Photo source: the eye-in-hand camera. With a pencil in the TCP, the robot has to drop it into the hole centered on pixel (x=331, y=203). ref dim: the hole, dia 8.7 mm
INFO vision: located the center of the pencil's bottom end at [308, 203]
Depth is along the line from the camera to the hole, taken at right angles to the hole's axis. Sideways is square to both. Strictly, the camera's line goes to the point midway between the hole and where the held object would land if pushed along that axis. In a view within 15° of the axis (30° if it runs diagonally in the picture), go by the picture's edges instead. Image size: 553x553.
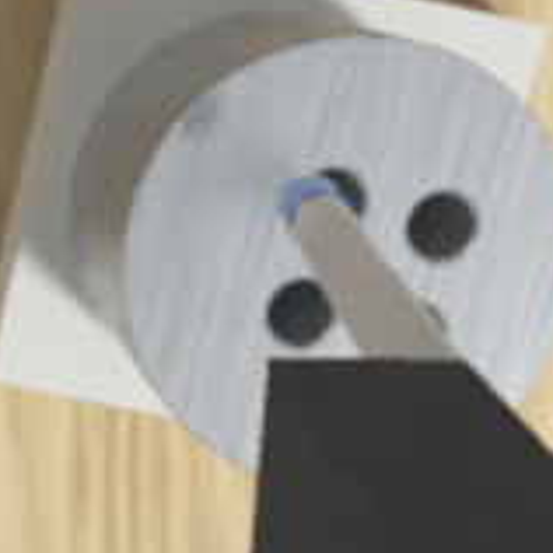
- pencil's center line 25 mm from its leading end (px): [333, 241]
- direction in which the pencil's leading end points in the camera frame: [0.12, -0.26, 0.96]
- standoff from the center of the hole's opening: 10 mm
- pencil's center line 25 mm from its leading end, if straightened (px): [363, 237]
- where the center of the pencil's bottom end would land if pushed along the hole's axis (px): [289, 191]
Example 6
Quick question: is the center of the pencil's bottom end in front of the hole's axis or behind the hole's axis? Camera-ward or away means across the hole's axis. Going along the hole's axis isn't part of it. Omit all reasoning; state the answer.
in front
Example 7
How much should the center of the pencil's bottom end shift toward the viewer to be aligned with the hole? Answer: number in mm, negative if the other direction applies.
-5
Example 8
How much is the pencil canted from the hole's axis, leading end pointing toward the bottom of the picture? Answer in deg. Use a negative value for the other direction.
-5
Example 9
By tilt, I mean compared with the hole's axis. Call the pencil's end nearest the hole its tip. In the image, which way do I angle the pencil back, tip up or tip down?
Tip down
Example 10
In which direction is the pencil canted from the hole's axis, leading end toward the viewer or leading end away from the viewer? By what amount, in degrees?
6 degrees away
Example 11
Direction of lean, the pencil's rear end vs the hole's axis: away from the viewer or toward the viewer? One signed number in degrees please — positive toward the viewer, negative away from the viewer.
6
